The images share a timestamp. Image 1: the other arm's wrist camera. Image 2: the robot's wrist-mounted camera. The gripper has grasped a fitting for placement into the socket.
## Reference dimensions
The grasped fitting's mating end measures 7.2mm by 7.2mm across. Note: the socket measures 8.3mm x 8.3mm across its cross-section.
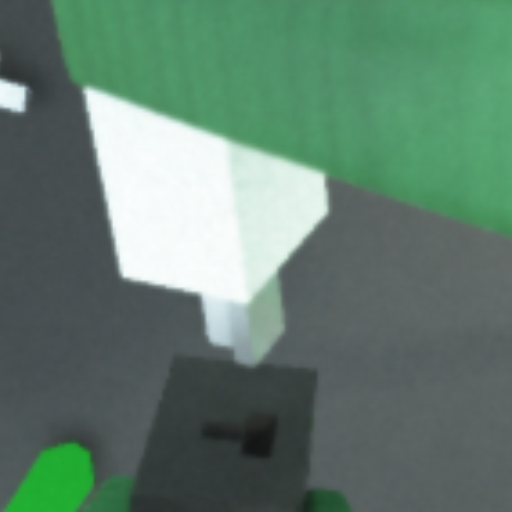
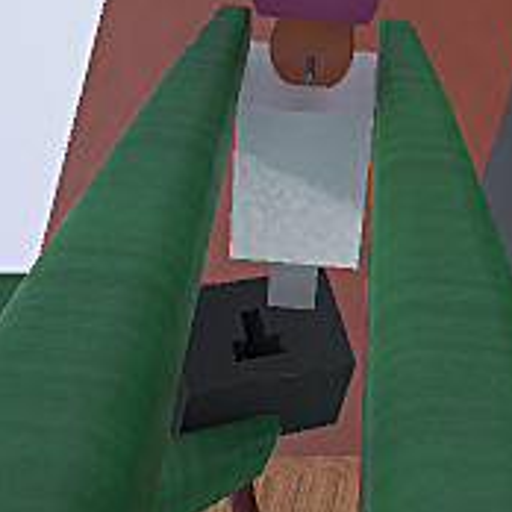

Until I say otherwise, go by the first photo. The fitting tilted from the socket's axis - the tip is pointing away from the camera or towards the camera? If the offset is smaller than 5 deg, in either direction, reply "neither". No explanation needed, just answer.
neither
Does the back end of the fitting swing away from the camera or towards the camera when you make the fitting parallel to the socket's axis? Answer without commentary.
away
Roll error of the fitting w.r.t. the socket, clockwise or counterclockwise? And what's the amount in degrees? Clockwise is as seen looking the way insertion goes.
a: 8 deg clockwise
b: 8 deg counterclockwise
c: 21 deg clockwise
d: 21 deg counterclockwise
c
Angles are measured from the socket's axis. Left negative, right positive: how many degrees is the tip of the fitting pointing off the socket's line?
9°
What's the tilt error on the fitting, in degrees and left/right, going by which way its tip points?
9° right
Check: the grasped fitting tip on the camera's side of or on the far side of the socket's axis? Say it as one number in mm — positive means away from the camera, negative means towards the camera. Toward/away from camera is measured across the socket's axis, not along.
4.8
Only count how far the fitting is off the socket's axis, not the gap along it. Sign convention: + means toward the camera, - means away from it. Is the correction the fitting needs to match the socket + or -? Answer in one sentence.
The correction is +.
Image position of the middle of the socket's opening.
(238, 432)
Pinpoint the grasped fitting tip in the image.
(242, 343)
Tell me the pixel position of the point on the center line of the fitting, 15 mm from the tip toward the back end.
(225, 230)
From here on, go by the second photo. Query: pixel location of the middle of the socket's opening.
(255, 333)
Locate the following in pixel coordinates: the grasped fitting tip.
(292, 290)
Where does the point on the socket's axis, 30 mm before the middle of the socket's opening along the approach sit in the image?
(286, 208)
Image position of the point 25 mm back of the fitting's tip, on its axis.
(302, 165)
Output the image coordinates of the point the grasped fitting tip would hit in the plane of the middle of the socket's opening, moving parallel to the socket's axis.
(283, 325)
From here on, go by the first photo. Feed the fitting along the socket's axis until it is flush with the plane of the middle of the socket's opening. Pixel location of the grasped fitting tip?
(239, 408)
